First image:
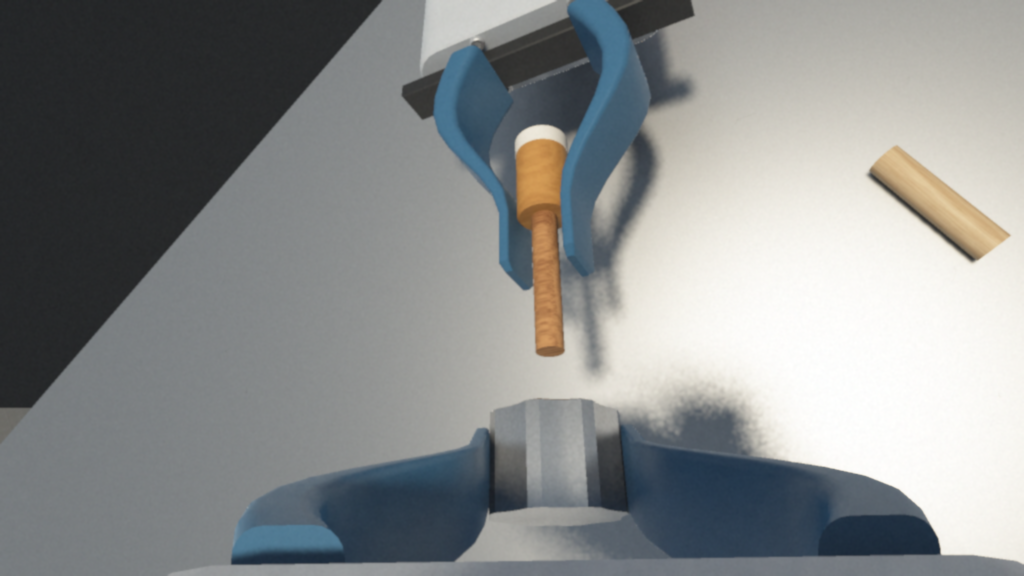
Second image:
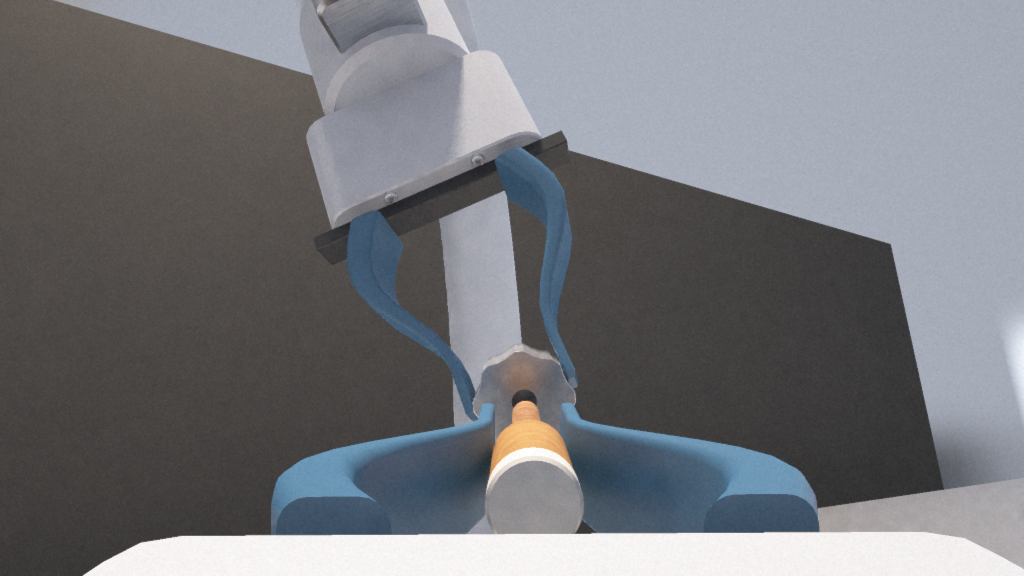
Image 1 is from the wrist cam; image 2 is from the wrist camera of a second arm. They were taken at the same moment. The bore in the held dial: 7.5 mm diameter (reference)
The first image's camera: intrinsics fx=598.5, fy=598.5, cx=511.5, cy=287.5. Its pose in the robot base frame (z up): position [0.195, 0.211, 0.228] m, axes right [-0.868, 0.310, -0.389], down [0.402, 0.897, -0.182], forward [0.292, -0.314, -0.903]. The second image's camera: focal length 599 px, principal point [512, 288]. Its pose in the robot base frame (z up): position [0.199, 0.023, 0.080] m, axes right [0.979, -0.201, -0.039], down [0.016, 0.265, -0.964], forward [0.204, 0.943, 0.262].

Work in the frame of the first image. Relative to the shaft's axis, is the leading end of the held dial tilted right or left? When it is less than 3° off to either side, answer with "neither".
neither
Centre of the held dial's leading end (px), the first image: [552, 417]
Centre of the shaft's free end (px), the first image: [550, 351]
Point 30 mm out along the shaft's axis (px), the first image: [555, 477]
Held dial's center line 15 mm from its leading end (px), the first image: [555, 484]
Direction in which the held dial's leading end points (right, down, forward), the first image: [-0.01, -0.88, 0.47]
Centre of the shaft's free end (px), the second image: [525, 414]
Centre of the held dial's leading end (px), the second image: [524, 402]
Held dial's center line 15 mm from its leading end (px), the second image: [523, 393]
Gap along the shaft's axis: 16.4 mm
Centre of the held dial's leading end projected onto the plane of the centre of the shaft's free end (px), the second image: [525, 413]
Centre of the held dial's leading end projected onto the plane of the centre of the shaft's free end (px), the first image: [550, 351]
